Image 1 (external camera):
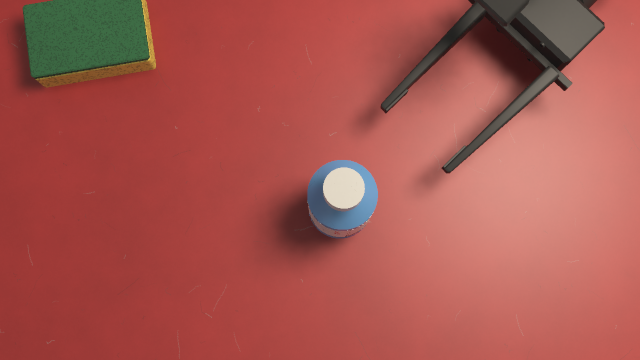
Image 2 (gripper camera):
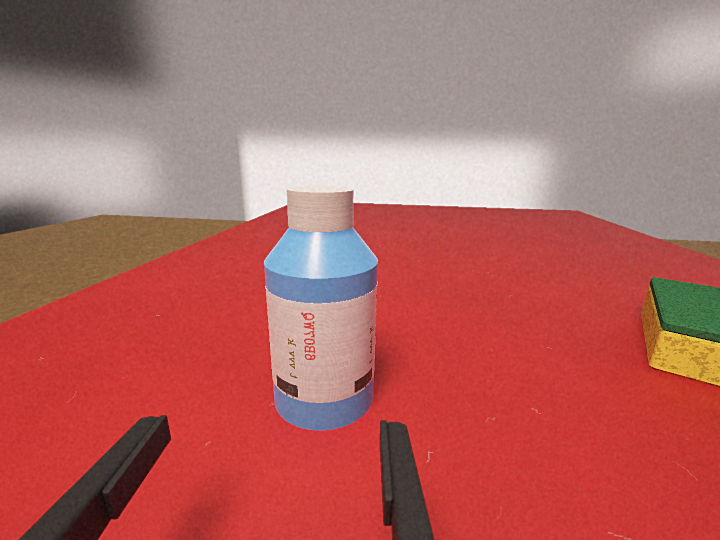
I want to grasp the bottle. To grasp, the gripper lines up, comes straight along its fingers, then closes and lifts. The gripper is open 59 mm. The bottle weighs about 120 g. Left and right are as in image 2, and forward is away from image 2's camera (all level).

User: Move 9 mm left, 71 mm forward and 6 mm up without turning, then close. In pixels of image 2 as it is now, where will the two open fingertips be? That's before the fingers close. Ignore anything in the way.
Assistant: [226, 304] and [353, 306]

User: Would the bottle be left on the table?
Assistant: Yes

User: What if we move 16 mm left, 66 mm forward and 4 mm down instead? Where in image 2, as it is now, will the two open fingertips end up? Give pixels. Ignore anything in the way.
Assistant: [209, 328] and [336, 330]

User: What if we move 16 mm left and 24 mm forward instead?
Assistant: [159, 374] and [329, 377]

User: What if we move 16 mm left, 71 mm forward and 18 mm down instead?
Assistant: [218, 347] and [338, 350]
